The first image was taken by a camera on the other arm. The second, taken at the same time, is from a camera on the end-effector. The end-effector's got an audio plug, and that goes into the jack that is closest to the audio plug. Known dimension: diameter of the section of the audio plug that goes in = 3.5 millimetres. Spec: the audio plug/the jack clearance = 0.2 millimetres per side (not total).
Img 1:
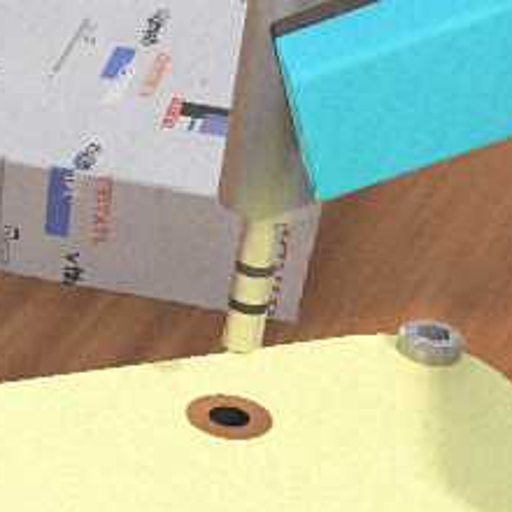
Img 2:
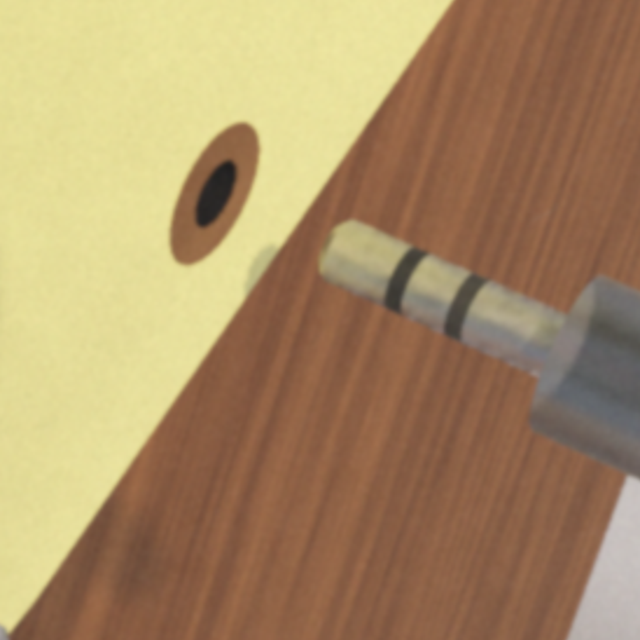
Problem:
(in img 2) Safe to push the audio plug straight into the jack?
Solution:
Yes. It's lined up and straight, so push it straight in.
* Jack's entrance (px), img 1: (229, 416)
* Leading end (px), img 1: (240, 348)
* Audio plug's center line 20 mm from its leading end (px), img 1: (279, 133)
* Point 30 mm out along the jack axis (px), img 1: (284, 99)
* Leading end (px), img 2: (331, 246)
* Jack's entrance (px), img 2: (215, 193)
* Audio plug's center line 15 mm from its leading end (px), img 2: (586, 361)
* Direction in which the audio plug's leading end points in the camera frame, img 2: [-0.91, -0.38, 0.17]
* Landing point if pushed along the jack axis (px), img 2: (215, 196)
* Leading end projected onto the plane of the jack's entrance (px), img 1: (228, 415)
